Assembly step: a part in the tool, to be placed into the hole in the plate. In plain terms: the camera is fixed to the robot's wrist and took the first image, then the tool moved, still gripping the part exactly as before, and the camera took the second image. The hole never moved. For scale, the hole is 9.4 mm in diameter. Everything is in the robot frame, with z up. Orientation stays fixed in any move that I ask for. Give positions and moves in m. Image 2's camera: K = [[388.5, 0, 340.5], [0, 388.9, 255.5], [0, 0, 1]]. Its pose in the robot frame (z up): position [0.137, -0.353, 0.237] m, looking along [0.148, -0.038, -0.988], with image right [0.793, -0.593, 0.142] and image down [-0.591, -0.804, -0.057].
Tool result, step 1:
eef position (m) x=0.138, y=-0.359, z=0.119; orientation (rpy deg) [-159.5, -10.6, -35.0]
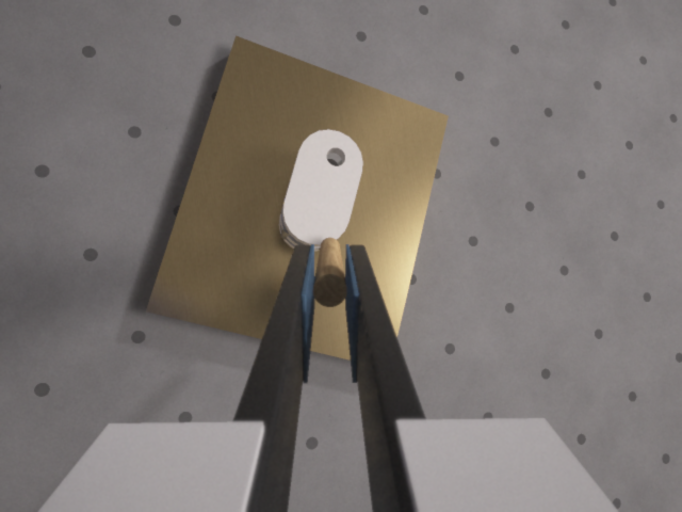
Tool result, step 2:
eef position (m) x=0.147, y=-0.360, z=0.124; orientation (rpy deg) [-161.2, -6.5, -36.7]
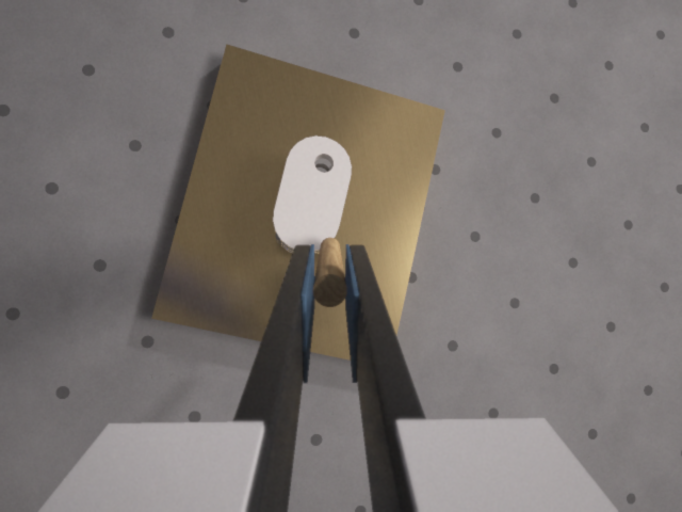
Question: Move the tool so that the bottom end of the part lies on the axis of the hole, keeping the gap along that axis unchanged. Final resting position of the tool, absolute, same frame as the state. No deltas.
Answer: x=0.170, y=-0.325, z=0.124
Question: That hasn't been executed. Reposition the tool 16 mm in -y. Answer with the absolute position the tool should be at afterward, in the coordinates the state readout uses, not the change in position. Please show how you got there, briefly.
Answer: Now at x=0.147, y=-0.360, z=0.124
Move by x=0.000, y=-0.016, z=0.000
x: 0.147 + 0.000 = 0.147
y: -0.360 - 0.016 = -0.376
z: 0.124 + 0.000 = 0.124
Answer: x=0.147, y=-0.376, z=0.124
